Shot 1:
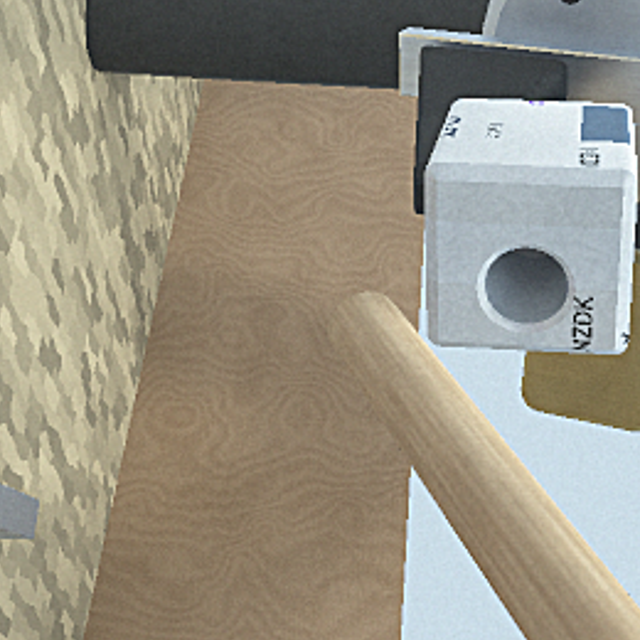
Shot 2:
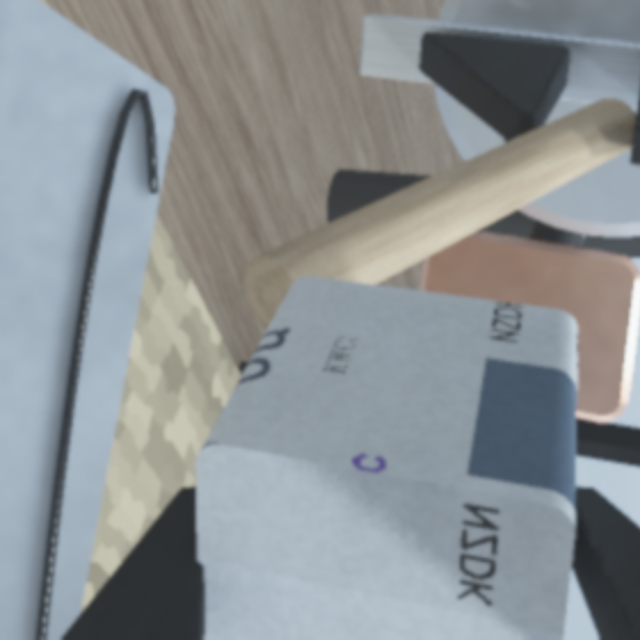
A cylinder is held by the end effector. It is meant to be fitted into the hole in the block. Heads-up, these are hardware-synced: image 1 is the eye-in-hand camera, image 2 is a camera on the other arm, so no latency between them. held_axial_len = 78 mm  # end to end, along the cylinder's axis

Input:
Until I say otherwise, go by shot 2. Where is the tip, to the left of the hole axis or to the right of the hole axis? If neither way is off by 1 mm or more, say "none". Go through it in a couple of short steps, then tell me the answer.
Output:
Tip at (270,293), hole at (425,375)
Gap along the axis ≈ 11.9 mm
Pushed straight in, it lands at (240,345)
Its miss has a component of 181.9 px to the left
Scale that way ≈ 9.92 px/mm
Offset = 181.9 / 9.92 = 18.3 mm
Final answer: Left
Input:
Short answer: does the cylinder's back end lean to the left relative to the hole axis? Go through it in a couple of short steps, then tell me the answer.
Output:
Tip at (270,293)
50 mm back along its center line: (515,173)
If it were straight, that would be at (355,148)
The difference has a component of 155.7 px to the right
At about 6.72 px/mm, that's 155.7 / 6.72 = 23.2 mm
Its back end leans asin(23.2 / 50) = 28° that way, so its tip points to the left
Final answer: No
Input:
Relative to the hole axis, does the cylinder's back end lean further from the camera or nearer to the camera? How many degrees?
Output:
Nearer, 12°
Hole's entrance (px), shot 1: (525,289)
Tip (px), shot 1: (363,325)
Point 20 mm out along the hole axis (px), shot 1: (515,365)
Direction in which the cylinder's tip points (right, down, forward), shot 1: [-0.43, -0.38, 0.82]
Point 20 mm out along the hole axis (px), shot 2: (448,285)
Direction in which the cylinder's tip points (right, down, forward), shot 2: [-0.72, 0.23, -0.65]
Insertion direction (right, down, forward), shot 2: [-0.28, 0.28, -0.92]
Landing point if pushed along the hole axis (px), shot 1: (380,283)
